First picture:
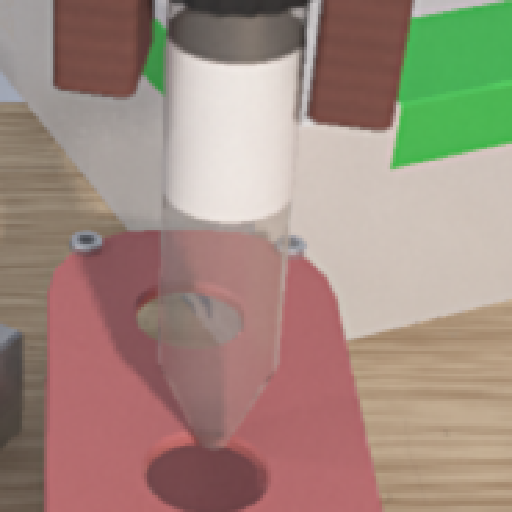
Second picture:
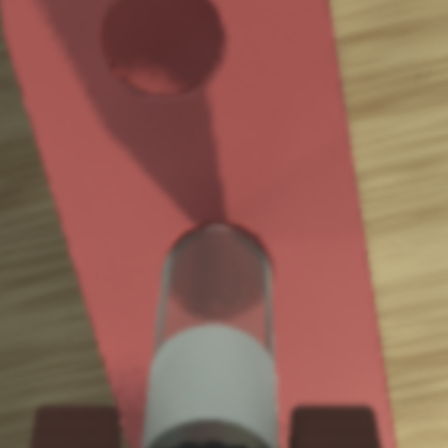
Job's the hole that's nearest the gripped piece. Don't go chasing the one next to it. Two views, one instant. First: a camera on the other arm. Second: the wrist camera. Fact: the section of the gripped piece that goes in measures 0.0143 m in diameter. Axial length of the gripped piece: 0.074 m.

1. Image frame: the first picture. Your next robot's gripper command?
Move the gripped piece 5.5 mm toward the viewer. Then slide it straight in.
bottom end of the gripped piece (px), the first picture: (212, 439)
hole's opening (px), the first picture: (206, 471)
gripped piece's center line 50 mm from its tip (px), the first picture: (234, 73)
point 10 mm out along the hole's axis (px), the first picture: (212, 407)
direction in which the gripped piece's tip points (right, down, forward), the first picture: [0.00, 0.74, 0.67]
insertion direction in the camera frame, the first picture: [-0.03, 0.75, 0.66]
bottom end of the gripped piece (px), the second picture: (218, 235)
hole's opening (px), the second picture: (217, 271)
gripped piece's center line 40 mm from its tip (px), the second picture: (212, 397)
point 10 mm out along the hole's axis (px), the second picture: (219, 305)
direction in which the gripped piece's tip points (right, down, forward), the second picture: [0.03, -0.60, 0.80]
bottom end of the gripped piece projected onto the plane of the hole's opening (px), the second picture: (218, 234)
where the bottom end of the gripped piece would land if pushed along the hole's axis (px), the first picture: (212, 442)
